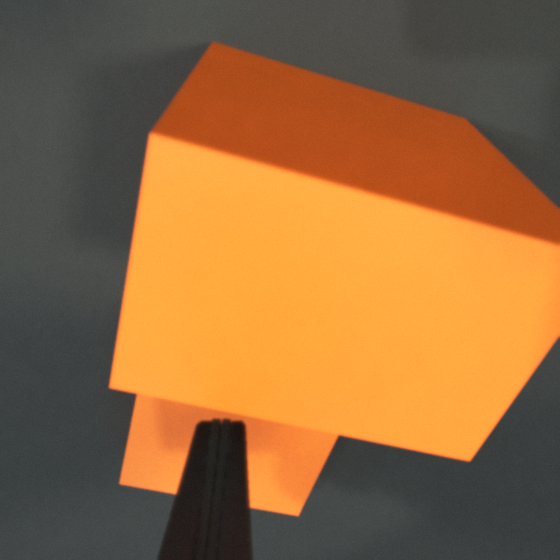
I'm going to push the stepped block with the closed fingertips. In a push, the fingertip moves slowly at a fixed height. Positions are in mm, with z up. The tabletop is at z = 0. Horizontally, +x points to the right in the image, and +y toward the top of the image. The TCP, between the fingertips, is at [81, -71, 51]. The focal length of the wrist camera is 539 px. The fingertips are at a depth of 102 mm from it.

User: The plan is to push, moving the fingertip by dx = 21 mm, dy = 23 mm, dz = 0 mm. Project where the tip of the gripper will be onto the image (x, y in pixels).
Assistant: [340, 334]

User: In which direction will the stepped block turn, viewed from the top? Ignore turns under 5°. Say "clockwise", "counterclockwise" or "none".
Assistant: none

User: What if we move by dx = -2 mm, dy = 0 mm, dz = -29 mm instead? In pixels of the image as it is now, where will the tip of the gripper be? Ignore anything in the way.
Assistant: [226, 336]

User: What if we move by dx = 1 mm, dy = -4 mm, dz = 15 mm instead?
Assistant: [219, 513]

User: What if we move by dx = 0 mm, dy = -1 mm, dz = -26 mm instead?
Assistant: [232, 350]
